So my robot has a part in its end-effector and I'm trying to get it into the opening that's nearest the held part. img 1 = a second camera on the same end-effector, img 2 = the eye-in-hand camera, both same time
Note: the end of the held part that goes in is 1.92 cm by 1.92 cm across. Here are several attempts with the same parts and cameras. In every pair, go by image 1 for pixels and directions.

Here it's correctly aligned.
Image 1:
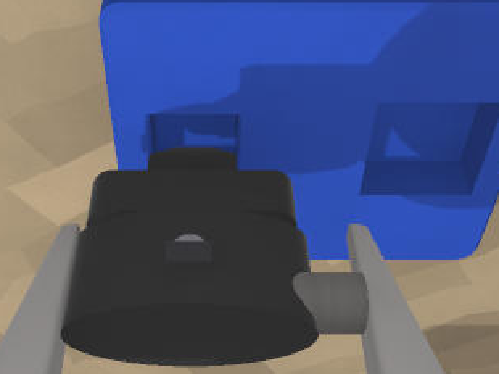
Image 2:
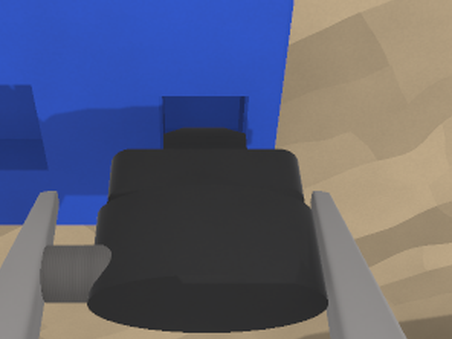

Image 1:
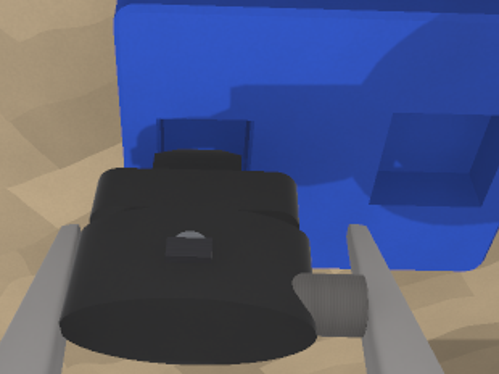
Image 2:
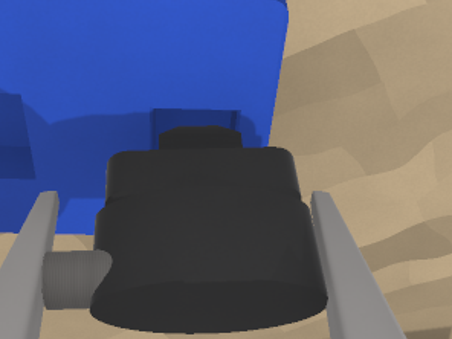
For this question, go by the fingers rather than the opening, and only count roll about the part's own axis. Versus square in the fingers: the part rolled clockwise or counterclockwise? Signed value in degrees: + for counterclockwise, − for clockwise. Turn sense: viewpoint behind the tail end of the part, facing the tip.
0.0
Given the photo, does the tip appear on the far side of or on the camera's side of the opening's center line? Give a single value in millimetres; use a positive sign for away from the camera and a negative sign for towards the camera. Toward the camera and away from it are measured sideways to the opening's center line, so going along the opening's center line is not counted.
1.9
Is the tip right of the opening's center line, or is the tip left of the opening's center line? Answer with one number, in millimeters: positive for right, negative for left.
-0.9
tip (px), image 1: x=200, y=165
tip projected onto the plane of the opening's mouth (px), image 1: x=200, y=163

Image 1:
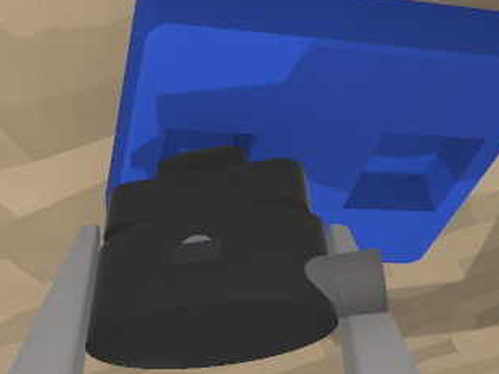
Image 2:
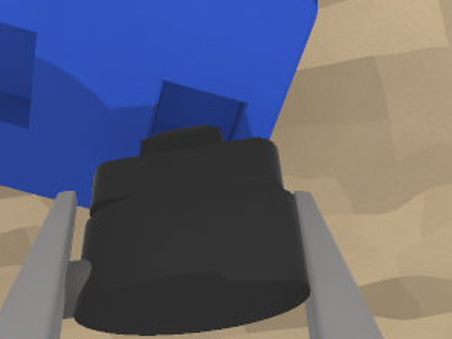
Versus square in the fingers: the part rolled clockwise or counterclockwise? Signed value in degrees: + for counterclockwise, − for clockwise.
12.3
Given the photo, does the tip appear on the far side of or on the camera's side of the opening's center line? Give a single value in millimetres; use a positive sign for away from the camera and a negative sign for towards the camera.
-2.8
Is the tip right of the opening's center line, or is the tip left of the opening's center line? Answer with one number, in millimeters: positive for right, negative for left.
1.3
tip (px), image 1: x=210, y=163
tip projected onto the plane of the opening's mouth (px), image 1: x=208, y=156
